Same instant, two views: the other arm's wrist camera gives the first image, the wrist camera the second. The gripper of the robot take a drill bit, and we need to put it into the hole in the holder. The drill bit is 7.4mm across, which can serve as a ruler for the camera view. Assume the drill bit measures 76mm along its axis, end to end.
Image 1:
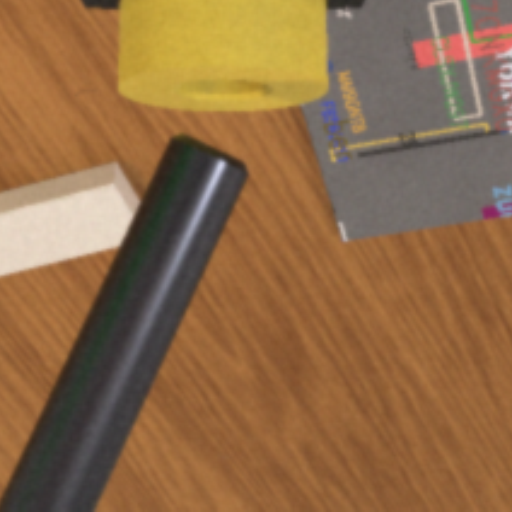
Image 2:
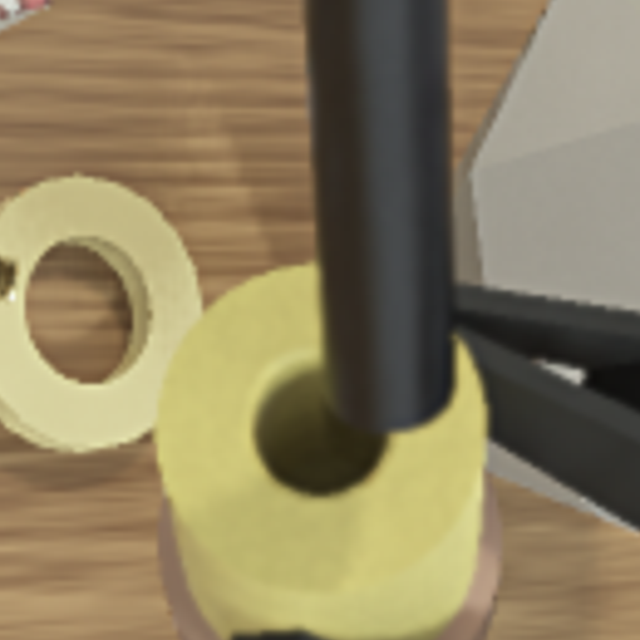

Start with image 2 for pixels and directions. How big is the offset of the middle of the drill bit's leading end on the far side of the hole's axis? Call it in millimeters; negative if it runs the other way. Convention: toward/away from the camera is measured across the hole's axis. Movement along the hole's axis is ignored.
-0.5
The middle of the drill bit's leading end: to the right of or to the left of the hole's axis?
right
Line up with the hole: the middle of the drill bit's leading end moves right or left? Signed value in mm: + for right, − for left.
-4.0
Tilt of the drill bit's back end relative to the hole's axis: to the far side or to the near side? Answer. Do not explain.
far side
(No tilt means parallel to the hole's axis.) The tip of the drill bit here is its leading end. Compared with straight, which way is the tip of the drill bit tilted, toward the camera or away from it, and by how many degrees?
Toward the camera, 26.6°
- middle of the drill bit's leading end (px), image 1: [213, 147]
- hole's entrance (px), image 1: [222, 90]
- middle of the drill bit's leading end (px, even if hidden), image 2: [390, 393]
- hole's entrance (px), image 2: [320, 423]
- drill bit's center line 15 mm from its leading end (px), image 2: [382, 179]
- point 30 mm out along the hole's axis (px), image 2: [303, 216]
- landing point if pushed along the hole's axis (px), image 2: [390, 428]
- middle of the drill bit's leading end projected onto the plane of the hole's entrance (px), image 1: [213, 80]
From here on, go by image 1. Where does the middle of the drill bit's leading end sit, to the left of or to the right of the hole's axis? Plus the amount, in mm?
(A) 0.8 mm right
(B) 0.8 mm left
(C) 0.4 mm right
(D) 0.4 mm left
B
